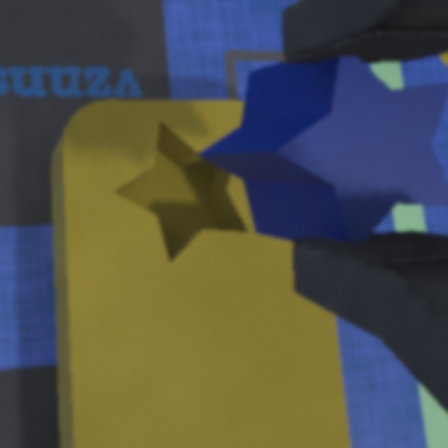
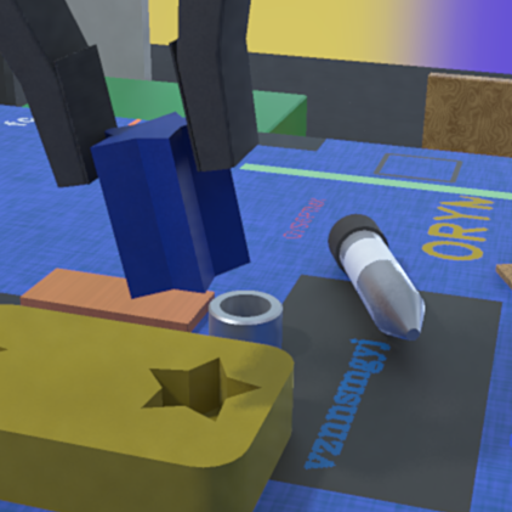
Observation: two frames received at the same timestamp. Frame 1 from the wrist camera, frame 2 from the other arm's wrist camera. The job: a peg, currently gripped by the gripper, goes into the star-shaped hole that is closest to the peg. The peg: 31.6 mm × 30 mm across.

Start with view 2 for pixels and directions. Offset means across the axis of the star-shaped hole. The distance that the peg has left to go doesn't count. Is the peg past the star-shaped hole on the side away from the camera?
No
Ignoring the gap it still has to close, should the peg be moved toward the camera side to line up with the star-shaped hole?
No
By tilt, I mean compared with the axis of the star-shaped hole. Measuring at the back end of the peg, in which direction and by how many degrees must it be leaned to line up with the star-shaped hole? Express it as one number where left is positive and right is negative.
-11.4°
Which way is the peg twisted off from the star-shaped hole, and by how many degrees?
Counterclockwise, 1.7°
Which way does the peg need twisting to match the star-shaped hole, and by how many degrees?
Clockwise, 1.7°
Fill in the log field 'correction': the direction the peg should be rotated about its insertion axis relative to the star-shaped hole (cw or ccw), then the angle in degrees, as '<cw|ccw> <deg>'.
cw 1.7
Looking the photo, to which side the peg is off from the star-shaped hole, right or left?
Left
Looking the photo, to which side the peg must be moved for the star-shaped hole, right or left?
Right
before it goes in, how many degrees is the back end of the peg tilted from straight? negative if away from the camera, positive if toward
-4.9°
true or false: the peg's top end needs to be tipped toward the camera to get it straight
true
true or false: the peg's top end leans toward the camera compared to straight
false
